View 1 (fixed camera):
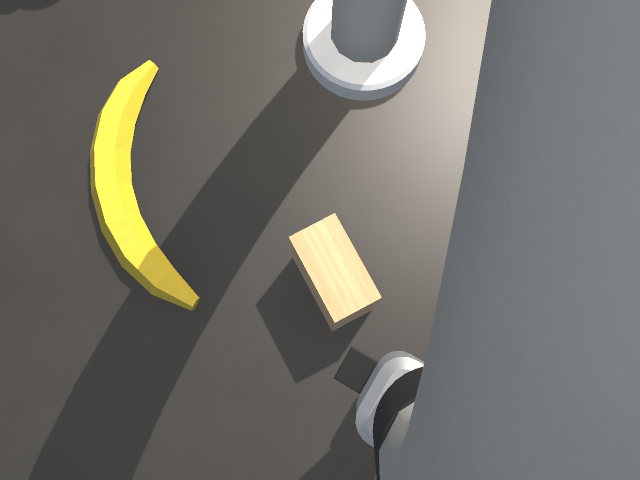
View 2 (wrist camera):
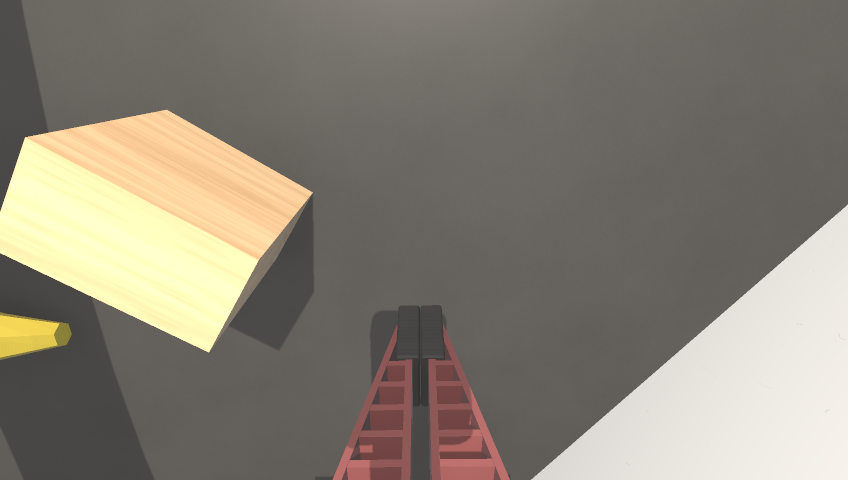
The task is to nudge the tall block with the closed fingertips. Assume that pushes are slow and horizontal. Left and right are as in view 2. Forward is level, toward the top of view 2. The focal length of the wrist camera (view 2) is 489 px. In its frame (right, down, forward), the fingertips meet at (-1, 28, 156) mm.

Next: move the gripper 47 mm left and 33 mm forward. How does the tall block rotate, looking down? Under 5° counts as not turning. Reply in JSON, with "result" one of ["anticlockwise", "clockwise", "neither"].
{"result": "anticlockwise"}

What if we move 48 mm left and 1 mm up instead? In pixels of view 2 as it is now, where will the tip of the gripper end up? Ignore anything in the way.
(269, 330)
